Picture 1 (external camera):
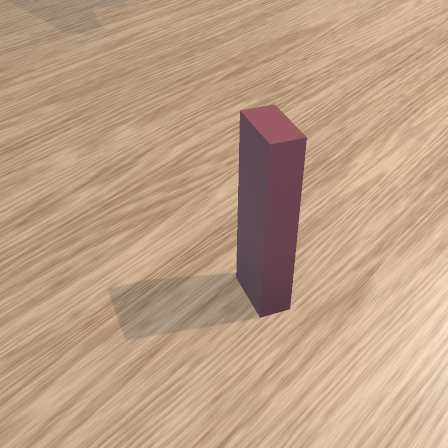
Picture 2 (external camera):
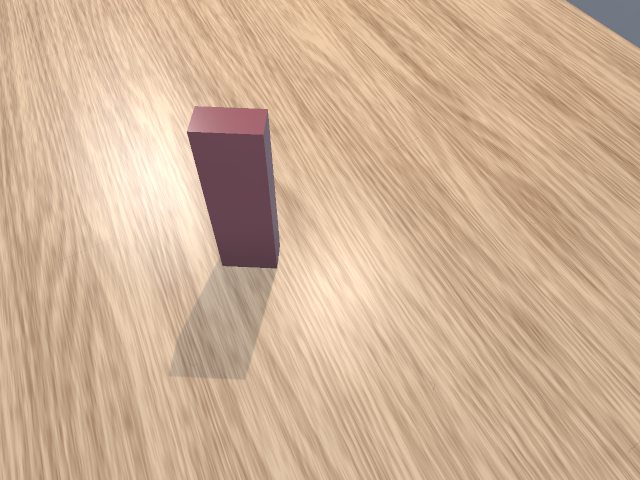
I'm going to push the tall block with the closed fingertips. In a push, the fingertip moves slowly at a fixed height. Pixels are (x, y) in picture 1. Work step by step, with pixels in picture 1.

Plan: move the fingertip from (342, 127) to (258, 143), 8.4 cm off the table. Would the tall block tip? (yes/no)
Center of mass: (266, 216)
The push is 8.4 cm up, and the edge of the base is 0.8 cm past the center of mass.
Tipping takes table friction over about 0.1, and most tables have more.
Answer: yes
